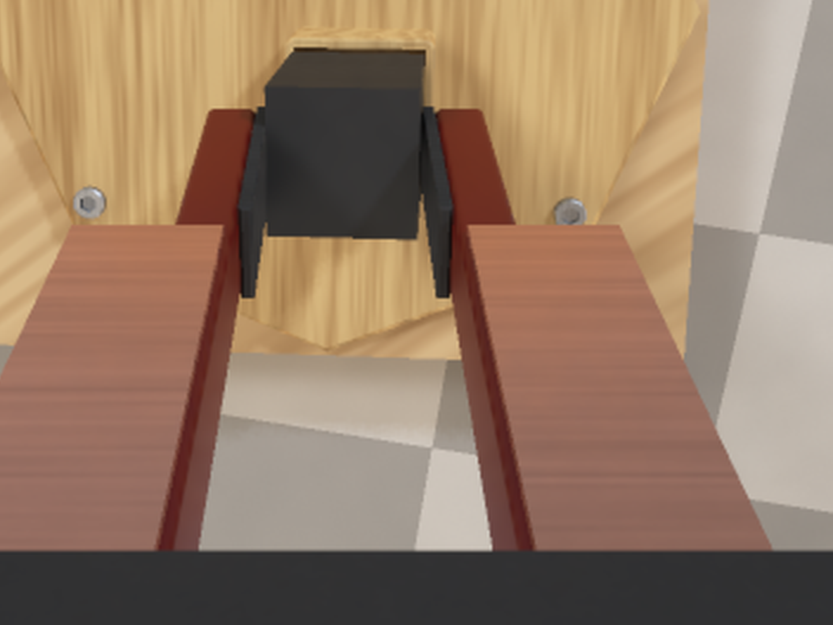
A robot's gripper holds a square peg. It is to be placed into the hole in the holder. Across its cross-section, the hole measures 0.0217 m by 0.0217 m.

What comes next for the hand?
It's lined up and straight, so push it straight in.
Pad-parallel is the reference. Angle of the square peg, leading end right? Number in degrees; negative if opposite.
4
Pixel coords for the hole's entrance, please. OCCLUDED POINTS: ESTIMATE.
[359, 113]
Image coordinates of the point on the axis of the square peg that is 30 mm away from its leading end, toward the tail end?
[342, 160]
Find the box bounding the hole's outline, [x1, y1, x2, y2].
[293, 47, 425, 178]
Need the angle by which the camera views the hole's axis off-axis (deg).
12°
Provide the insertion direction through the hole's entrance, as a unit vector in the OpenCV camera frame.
[0.07, -0.23, 0.97]
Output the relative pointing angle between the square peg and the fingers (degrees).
10°
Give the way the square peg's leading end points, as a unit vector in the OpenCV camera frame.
[0.08, -0.23, 0.97]
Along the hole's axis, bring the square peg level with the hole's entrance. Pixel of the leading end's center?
[358, 113]
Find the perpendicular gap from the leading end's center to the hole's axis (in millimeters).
0.1 mm
